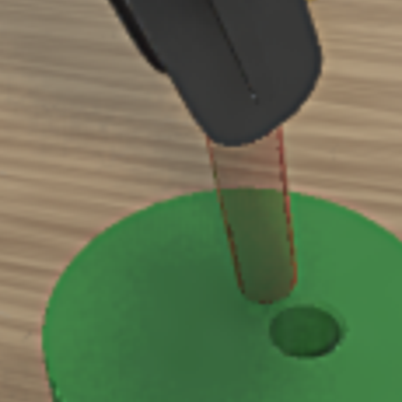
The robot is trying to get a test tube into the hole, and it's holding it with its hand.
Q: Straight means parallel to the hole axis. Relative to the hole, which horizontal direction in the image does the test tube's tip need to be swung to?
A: Left

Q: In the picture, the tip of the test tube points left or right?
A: right

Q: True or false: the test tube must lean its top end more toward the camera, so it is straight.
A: False

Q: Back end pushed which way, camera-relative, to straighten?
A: Away from the camera.

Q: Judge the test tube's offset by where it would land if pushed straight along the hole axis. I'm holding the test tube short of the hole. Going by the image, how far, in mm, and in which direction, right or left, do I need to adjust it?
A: 8 mm, right

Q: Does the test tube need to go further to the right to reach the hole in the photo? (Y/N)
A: Y

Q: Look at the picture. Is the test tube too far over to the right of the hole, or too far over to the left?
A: left

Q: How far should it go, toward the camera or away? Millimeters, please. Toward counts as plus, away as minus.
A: +9 mm
